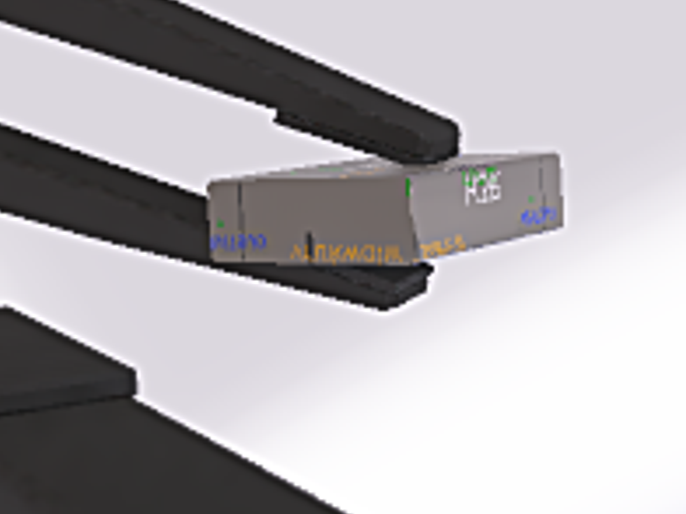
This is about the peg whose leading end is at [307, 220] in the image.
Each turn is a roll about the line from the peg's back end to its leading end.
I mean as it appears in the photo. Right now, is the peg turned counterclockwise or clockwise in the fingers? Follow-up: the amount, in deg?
Counterclockwise, 19 degrees
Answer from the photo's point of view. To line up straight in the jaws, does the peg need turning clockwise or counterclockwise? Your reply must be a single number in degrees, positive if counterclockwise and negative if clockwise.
-19
